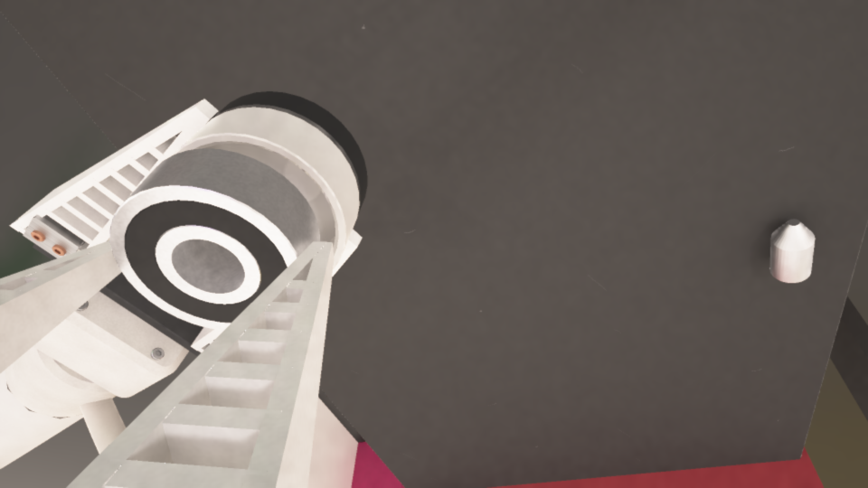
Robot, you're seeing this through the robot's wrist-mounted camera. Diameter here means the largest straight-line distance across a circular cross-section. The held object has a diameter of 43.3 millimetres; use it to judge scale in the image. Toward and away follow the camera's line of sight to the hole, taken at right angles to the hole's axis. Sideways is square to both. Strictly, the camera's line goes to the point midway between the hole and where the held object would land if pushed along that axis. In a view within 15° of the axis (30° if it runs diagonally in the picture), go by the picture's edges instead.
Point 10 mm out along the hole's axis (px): (237, 243)
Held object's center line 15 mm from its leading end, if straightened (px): (206, 263)
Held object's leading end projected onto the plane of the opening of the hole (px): (246, 207)
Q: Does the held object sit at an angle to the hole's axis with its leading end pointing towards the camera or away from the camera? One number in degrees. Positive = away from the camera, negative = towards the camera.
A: -1
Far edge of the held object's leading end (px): (199, 274)
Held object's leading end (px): (233, 226)
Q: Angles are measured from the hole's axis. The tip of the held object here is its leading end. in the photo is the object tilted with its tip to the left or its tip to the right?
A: left
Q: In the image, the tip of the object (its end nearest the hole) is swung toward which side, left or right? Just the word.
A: left
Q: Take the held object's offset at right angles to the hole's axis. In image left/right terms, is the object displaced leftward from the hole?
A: Yes
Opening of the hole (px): (252, 221)
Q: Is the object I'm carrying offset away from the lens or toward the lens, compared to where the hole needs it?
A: It's offset toward the lens.
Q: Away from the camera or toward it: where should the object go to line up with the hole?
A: Away from it
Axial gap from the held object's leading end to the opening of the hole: 8.8 mm
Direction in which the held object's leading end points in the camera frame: [0.07, -0.63, 0.77]
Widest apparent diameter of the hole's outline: 174 px
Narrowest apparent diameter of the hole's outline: 126 px
